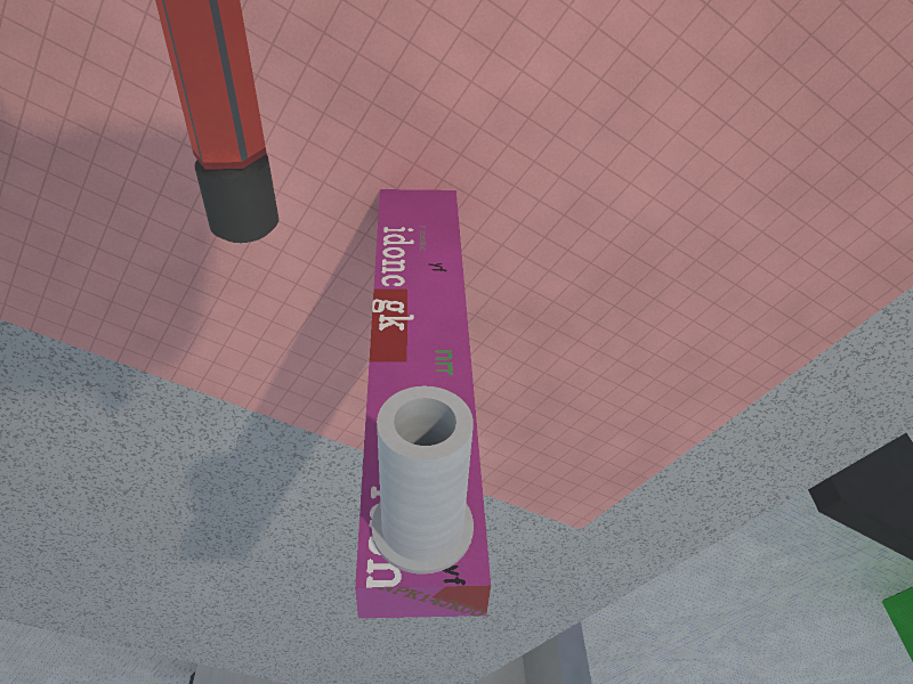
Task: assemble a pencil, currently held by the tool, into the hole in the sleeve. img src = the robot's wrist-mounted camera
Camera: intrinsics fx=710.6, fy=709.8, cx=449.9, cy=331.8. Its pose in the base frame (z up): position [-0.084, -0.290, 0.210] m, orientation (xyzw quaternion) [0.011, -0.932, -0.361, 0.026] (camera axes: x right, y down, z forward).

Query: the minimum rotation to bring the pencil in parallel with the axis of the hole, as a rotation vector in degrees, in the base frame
[-2, 0, -2]
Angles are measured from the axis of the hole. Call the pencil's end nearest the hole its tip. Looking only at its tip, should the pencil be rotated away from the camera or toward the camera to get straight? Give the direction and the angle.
Away from the camera, 2°
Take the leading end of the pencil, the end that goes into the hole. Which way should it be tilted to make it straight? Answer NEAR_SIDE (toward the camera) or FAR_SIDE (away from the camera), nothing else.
FAR_SIDE
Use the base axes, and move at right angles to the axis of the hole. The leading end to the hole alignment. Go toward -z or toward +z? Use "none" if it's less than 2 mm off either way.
none
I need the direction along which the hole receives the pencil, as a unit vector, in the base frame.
[0.00, 1.00, 0.00]
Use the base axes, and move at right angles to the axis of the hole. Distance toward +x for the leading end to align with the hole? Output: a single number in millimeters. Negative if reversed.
-24.3
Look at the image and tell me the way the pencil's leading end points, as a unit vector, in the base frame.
[-0.03, 1.00, 0.04]
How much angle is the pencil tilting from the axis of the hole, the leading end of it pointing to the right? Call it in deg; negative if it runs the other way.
2
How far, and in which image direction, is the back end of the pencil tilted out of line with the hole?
2° to the left
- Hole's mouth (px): [425, 421]
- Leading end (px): [245, 228]
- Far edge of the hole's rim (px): [421, 398]
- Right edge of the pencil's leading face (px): [272, 226]
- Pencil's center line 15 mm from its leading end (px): [223, 120]
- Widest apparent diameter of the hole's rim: 62 px
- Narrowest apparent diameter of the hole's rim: 47 px
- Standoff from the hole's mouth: 39.3 mm
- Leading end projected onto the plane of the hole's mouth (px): [281, 422]
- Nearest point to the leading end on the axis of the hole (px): [429, 230]
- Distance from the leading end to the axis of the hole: 24.3 mm
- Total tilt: 3°
